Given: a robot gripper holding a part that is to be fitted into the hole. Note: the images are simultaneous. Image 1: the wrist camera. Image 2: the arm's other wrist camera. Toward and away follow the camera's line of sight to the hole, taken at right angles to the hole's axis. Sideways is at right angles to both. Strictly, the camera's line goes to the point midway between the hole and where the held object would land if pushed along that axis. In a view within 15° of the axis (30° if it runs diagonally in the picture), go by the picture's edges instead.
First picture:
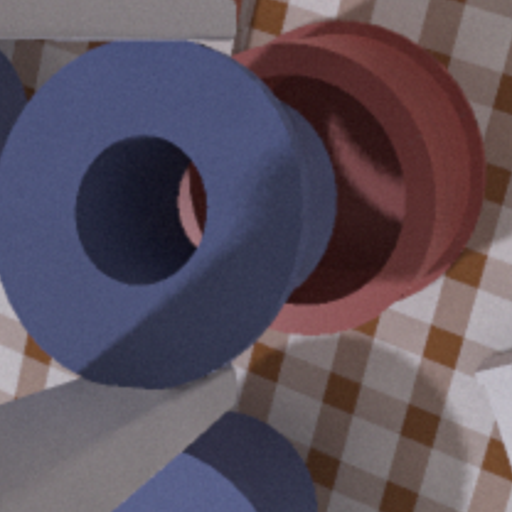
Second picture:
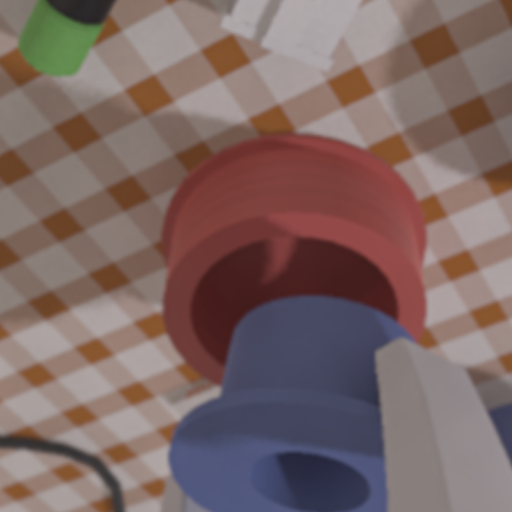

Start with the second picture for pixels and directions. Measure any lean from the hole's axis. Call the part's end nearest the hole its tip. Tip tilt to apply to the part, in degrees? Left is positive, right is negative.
+8.5°
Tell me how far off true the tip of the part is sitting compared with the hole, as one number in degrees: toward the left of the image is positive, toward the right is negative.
-8.5°
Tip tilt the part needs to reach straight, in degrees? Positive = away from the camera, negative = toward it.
+7.4°
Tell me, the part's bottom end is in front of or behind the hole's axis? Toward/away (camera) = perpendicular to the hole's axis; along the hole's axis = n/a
Behind
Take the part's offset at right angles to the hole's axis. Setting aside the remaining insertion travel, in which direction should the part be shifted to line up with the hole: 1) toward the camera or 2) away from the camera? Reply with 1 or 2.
1
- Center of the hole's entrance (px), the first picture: (294, 191)
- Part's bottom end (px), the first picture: (234, 199)
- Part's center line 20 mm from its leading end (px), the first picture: (142, 209)
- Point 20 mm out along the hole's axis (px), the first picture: (212, 232)
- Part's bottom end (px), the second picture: (326, 357)
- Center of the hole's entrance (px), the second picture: (294, 316)
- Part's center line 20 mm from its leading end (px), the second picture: (309, 481)
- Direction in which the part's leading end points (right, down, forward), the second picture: [0.15, -0.67, 0.72]
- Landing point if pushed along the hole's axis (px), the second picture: (325, 335)
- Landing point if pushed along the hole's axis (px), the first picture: (252, 191)
